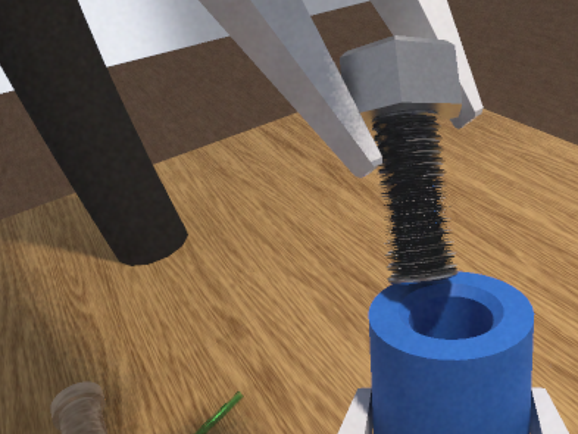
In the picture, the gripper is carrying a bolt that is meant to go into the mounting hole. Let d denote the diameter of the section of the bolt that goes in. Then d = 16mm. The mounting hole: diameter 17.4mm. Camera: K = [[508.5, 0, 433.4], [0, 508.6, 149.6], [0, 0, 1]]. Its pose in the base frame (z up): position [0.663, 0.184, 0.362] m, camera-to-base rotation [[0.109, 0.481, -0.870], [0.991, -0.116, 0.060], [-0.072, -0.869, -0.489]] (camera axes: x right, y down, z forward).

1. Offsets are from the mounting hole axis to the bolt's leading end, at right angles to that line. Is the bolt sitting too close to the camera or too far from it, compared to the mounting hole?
Too far
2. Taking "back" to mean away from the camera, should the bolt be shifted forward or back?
forward
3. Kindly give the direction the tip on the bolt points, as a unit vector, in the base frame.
[0.60, -0.01, -0.80]
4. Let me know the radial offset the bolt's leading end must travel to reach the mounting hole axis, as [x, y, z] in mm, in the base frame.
[7.9, 5.1, 1.8]
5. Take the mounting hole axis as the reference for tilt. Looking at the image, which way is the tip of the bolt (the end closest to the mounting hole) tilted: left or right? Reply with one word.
right
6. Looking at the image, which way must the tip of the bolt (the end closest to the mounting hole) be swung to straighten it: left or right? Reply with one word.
left
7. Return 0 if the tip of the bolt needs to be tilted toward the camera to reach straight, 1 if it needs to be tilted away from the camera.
1
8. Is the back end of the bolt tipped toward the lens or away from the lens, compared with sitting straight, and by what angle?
Away from the lens, 21°
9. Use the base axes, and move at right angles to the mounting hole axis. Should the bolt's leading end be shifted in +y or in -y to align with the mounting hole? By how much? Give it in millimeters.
5.1 mm +y
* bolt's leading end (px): (423, 278)
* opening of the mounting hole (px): (450, 308)
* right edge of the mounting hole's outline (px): (493, 308)
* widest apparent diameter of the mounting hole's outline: 85 px
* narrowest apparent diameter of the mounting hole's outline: 45 px
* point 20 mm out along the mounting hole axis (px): (450, 215)
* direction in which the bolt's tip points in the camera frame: [0.11, 0.98, -0.13]
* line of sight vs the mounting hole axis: 60°
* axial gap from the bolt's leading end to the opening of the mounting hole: 2.7 mm
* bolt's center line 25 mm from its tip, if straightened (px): (421, 167)
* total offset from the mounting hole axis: 9.6 mm
